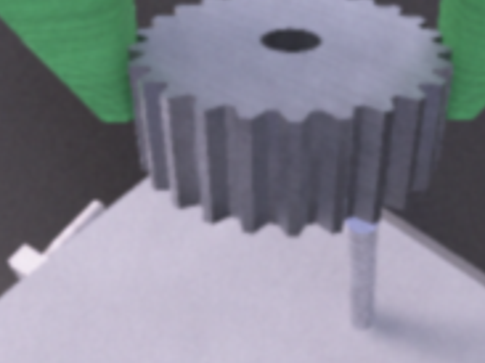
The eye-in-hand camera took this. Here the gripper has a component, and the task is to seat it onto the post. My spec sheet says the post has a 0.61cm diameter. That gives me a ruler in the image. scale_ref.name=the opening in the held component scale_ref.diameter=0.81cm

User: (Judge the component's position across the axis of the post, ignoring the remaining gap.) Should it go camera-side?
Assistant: No.

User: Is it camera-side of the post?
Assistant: Yes.

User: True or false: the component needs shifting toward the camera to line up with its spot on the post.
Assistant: False

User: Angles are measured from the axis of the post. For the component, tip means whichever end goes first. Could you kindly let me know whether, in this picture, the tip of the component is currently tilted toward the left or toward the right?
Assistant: The tip is tilted toward the left.

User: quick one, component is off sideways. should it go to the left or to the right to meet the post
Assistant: to the right

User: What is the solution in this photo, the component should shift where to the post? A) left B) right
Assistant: B

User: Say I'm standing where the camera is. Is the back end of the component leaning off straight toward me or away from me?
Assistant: Away

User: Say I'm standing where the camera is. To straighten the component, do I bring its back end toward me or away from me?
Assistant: Toward
